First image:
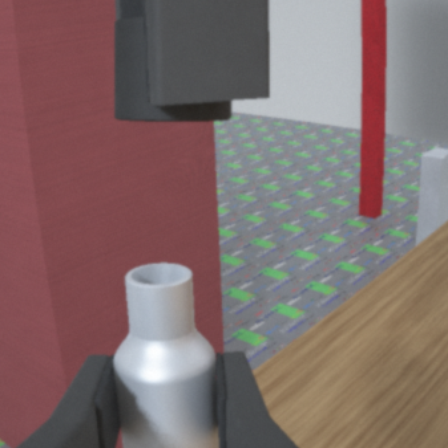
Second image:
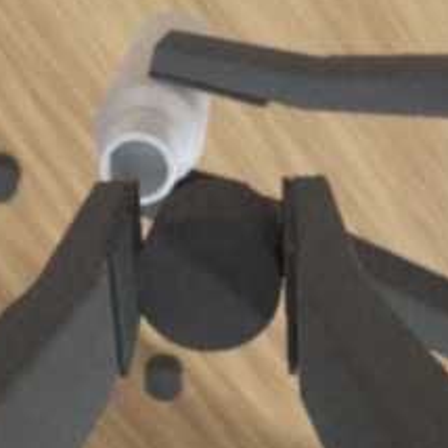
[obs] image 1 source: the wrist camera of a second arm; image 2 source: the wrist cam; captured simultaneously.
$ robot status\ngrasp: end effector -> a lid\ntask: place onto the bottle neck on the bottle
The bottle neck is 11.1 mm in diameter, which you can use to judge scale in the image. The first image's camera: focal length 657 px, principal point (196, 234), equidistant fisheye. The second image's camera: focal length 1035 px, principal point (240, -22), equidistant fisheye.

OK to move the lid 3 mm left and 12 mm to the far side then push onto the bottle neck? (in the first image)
No. Tilt the lid's rear end 3° left and 4° to the near side, pivoting on its leading end. Then make that move, and slide it straight on.
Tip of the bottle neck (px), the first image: (158, 274)
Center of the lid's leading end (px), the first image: (172, 118)
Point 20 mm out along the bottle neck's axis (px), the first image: (150, 155)
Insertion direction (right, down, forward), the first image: [0.04, 0.95, 0.29]
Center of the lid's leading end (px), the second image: (218, 241)
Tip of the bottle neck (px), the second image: (137, 169)
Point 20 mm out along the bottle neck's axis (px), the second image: (119, 225)
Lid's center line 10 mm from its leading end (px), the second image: (209, 273)
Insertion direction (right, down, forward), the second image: [0.02, -0.18, 0.98]
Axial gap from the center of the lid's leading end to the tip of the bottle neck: 27 mm
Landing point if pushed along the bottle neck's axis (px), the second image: (225, 162)
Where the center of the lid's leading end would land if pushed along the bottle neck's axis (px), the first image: (182, 301)
